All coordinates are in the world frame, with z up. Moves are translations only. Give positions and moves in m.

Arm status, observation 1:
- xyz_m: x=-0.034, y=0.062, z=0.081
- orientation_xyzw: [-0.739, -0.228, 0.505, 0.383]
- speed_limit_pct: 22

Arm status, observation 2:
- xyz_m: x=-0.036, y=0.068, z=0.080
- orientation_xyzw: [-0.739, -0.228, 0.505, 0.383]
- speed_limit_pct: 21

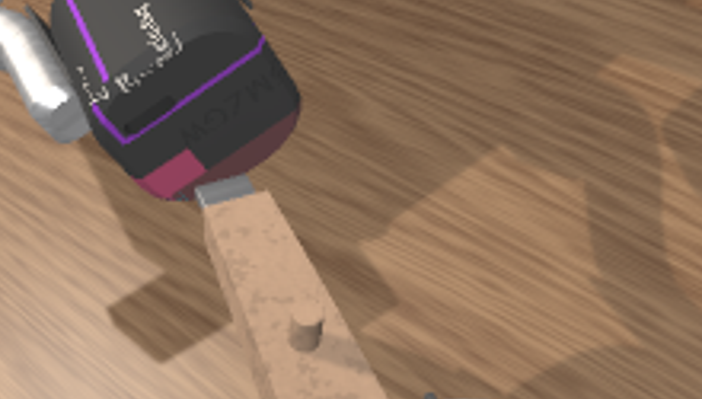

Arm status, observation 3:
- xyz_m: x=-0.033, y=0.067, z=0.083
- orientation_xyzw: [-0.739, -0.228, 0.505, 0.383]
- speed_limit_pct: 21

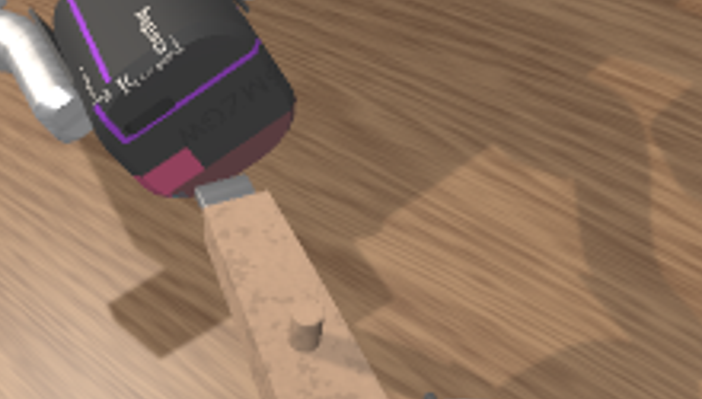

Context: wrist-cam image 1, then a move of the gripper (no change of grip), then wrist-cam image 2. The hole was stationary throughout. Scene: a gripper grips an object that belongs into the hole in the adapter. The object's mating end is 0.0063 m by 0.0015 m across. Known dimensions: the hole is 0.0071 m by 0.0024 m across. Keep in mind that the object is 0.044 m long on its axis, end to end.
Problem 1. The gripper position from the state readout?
x=-0.033, y=0.067, z=0.083
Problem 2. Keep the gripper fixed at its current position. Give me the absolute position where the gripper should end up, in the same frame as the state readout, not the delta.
x=-0.033, y=0.067, z=0.083
